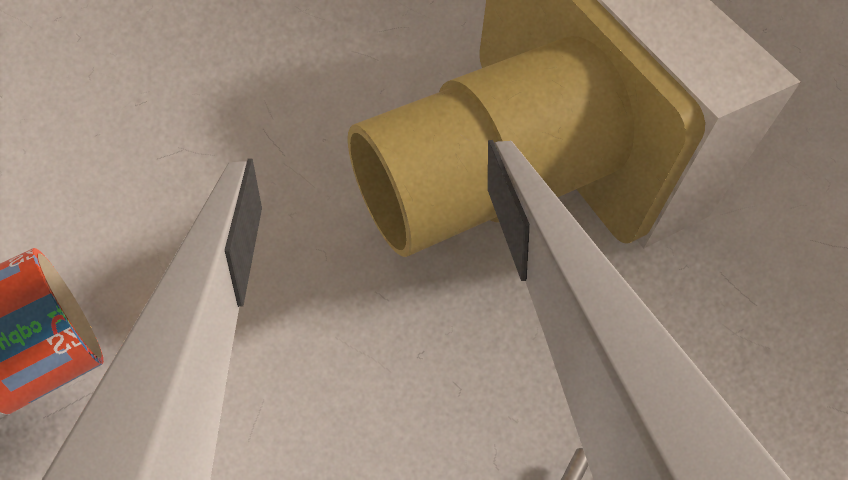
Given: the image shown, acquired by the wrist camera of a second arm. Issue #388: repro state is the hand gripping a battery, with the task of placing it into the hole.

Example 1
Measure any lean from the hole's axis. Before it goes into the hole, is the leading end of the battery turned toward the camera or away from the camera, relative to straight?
away
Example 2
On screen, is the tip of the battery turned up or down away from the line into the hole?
up
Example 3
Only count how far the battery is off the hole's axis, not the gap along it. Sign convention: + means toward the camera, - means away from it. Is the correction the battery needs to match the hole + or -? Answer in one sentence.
The correction is +.
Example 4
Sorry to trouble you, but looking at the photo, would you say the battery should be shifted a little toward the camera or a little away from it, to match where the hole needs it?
toward
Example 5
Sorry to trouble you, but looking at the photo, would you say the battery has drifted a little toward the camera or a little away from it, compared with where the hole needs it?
away
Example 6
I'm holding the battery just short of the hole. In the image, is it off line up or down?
up
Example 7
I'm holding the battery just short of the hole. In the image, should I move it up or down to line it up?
down
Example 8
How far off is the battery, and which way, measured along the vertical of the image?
2.7 mm toward the top
